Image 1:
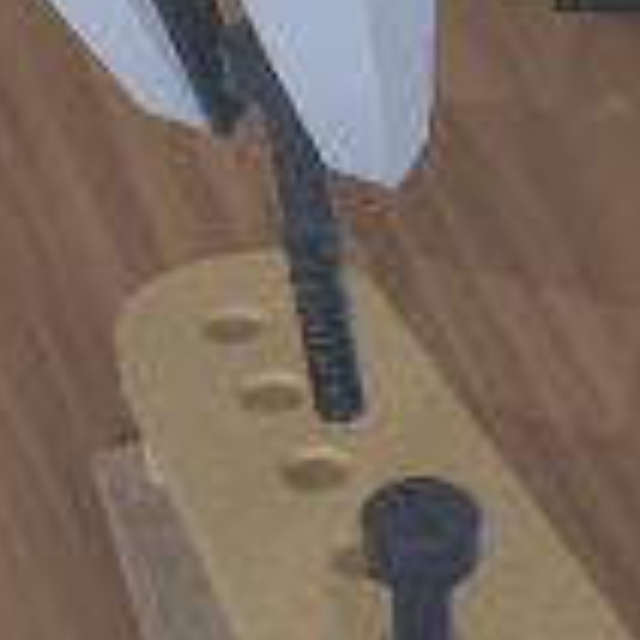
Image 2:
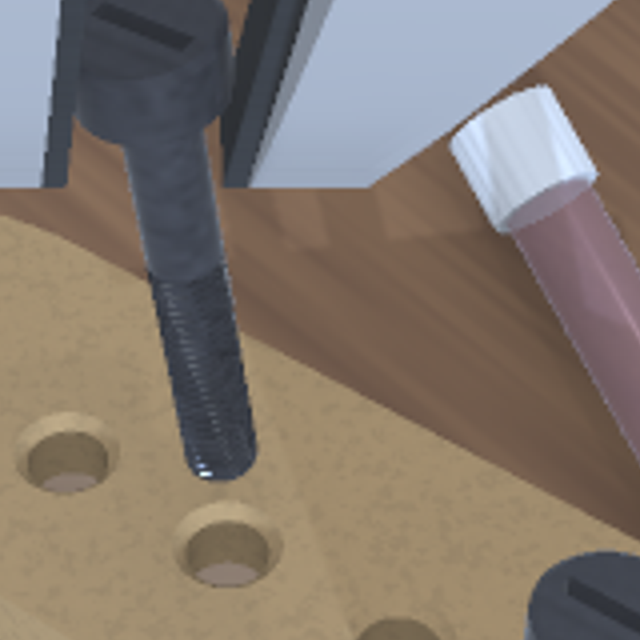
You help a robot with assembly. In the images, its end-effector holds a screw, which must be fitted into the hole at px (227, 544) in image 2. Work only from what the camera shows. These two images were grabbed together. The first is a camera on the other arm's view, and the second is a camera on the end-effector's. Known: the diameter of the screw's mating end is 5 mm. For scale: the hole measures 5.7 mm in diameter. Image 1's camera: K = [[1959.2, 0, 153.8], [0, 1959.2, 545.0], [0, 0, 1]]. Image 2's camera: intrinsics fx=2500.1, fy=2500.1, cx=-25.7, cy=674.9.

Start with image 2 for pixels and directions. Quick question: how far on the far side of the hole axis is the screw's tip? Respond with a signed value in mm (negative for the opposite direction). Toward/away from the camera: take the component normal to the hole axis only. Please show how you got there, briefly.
Image 2: leading end at [221, 455], hole at [227, 544]
Image 1: leading end at [341, 409], hole at [316, 467]
Let g be the gap along the axis, d the offset away from image 2's camera, and s the offset to the right in image 2
s ≈ -0.3 mm
In image 2 it looks 6.0 mm out along the axis: 0.63 g + 0.78 d = 6.0
In image 1 it looks 2.6 mm across the axis (right is positive): 0.59 d + 0.8 s = 2.6
Solving: g = 3.6 mm, d = 4.8 mm
So: 4.8

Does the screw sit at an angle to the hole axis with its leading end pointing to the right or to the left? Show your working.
Leading end at [221, 455]
30 mm back along its center line: [160, 126]
If it were straight, that would be at [218, 113]
The difference has a component of 57.6 px to the left
At about 17.46 px/mm, that's 57.6 / 17.46 = 3.3 mm
Its tail end leans asin(3.3 / 30) = 6° that way, so its leading end points to the right
So: Right

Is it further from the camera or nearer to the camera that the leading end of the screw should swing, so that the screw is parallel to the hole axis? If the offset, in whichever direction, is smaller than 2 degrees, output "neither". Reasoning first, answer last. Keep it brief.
If it were straight, the screw would be seen about 41° from end-on
It's seen about 40° from end-on
Its tail end leans 41 - 40 = 1° nearer to the camera, so its leading end points further from the camera
So: neither
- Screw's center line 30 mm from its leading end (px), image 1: [289, 111]
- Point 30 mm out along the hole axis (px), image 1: [298, 176]
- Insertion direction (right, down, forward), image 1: [0.10, 0.79, 0.61]
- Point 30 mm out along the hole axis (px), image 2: [224, 217]
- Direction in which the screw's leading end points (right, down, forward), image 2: [0.20, 0.56, 0.80]
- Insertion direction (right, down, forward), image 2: [0.09, 0.59, 0.81]
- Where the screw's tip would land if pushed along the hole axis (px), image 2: [222, 489]
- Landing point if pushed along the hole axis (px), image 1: [342, 440]

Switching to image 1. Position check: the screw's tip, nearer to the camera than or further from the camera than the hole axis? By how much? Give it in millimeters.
Further, 4.1 mm

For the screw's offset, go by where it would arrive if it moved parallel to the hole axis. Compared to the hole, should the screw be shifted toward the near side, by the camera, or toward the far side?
Toward the near side, 4.1 mm.

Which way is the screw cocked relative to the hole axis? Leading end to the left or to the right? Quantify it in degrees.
Right, 6 degrees

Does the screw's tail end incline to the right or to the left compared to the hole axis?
Left
